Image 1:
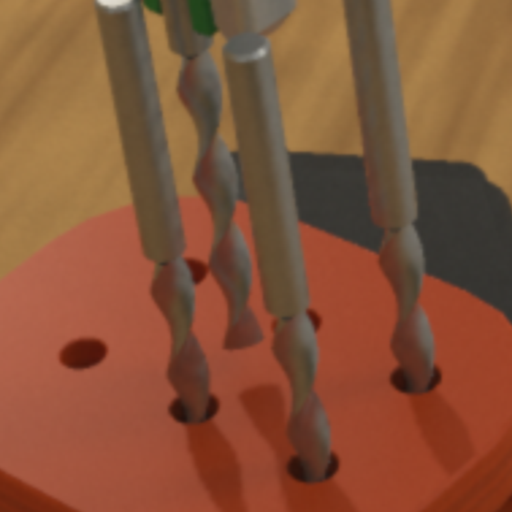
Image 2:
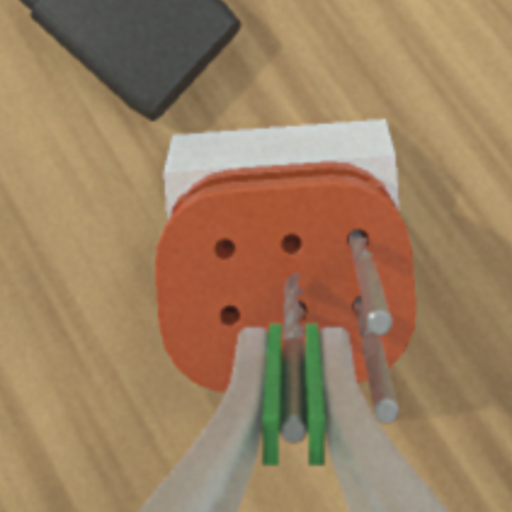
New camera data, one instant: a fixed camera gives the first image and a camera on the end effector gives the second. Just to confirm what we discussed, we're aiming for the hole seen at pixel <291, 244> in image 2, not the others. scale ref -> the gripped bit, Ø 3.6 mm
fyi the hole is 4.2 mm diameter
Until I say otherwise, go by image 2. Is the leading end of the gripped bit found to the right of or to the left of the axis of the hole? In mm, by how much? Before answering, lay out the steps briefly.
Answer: Leading end at (293, 280), hole at (291, 244)
Gap along the axis ≈ 2.3 mm
Pushed straight in, it lands at (293, 276)
Its miss has a component of 2.1 px to the right
Scale that way ≈ 5.05 px/mm
Offset = 2.1 / 5.05 = 0.4 mm
=> 0.4 mm right

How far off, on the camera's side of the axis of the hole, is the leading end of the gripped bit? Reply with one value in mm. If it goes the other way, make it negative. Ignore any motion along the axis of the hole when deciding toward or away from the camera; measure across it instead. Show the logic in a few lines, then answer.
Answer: Image 2: leading end at (293, 280), hole at (291, 244)
Image 1: leading end at (243, 342), hole at (296, 323)
Let g be the gap along the axis, d the offset away from image 2's camera, and s the offset to the right in image 2
s ≈ 0.4 mm
In image 2 it looks 6.8 mm out along the axis: 0.29 g + 0.96 d = 6.8
In image 1 it looks -0.9 mm out along the axis: 0.78 g - 0.4 d - 0.49 s = -0.9
Solving: g = 2.4 mm, d = 6.4 mm
=> -6.4

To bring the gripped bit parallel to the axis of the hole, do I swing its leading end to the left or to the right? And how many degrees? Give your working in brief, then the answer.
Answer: Leading end at (293, 280)
50 mm back along its center line: (293, 406)
If it were straight, that would be at (293, 406)
The difference has a component of 0.2 px to the right
At about 7.34 px/mm, that's 0.2 / 7.34 = 0.0 mm
Its tail end leans asin(0.0 / 50) = 0° that way
=> 0°

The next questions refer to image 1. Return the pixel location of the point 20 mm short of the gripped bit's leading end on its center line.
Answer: (211, 156)

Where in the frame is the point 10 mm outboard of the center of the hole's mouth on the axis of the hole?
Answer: (281, 233)

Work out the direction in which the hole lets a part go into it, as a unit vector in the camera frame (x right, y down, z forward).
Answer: [0.23, 0.77, 0.60]

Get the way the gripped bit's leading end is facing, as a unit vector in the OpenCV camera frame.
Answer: [0.23, 0.77, 0.60]

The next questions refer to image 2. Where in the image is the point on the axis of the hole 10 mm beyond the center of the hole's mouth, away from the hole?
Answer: (291, 260)

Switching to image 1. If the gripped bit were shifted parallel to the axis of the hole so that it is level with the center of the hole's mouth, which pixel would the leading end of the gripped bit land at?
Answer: (246, 362)
